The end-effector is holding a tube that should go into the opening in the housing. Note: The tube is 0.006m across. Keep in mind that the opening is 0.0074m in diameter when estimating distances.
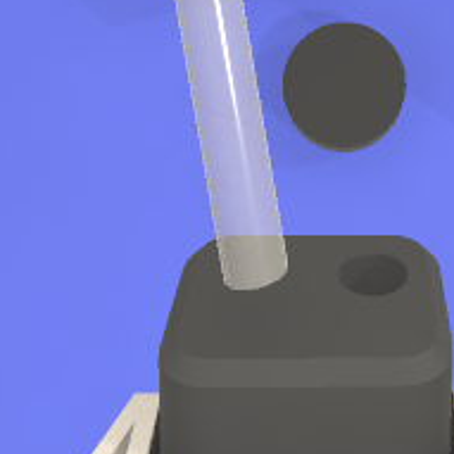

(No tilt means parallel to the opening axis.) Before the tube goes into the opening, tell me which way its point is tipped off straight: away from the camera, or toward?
Toward
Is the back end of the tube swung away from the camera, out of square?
Yes
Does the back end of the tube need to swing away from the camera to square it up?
No
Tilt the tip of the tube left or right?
Left
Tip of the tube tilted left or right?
Right
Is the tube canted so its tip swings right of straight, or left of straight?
Right
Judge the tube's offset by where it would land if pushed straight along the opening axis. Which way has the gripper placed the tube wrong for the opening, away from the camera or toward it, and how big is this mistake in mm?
Toward the camera, 7.6 mm.
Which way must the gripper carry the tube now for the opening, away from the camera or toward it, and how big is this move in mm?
Away from the camera, 7.6 mm.
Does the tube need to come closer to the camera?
No.
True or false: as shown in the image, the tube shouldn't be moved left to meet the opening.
True
